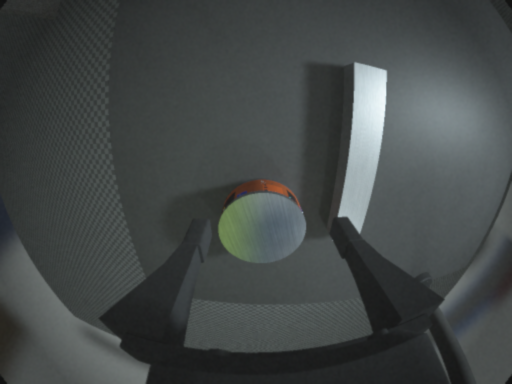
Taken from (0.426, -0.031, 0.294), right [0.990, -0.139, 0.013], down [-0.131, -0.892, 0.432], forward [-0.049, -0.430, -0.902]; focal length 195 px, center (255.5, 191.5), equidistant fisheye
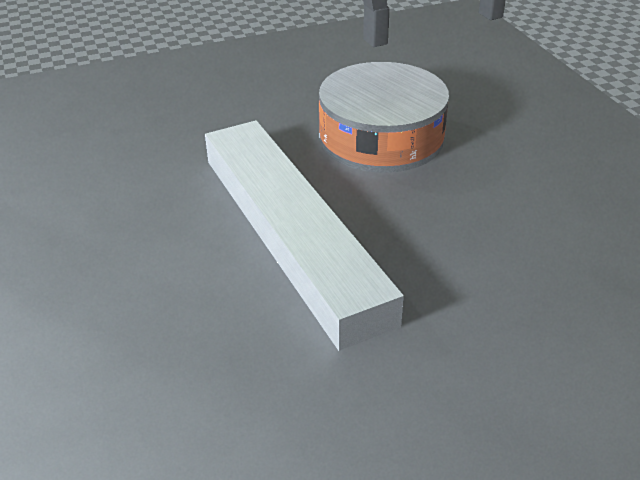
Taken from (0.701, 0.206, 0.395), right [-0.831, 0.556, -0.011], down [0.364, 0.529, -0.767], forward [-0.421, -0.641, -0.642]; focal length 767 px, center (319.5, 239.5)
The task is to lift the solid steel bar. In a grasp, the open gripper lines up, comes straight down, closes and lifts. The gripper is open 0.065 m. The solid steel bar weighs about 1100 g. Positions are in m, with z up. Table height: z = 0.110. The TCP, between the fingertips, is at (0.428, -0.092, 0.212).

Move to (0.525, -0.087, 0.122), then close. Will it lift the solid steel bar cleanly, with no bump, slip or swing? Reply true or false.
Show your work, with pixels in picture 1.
Open fingertips: (330, 152) and (383, 156)
Their height above the table: 0.012 m
Way in: clear.
The fingers overlap it by 0.010 m from their tips.
Width at the pads: 0.035 m
Once gripped, the pads press on it head-on.
Weight: about 1100 g
Center of mass: (358, 159), 0.006 m horizontally from the middle of where it's gripped
The pads can hold that.
Answer: true
